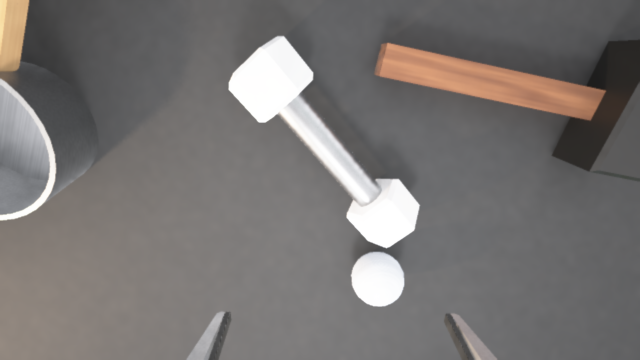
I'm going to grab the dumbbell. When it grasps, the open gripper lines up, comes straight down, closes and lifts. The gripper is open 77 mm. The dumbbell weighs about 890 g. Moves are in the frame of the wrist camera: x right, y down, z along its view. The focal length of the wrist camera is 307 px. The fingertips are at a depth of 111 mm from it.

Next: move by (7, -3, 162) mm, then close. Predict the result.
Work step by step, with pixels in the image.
Open fingertips: (292, 231) and (378, 232)
Their height above the table: 17 mm
Way in: a finger hits the dumbbell at (384, 245).
Answer: A finger hits the dumbbell on the way in.

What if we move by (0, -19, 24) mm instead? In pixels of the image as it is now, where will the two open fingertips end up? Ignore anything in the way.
(247, 247) and (422, 249)

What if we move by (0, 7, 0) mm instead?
(231, 333) and (444, 335)

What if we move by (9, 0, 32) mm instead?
(269, 285) and (435, 286)

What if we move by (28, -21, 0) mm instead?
(309, 257) and (522, 259)
